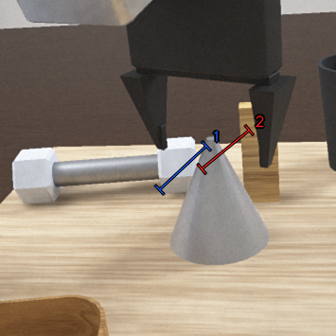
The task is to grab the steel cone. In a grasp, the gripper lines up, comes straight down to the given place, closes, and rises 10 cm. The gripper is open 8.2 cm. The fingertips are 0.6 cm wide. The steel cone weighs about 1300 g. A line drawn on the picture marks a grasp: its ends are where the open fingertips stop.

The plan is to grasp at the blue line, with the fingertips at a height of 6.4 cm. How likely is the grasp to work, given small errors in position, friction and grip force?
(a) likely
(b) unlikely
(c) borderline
b
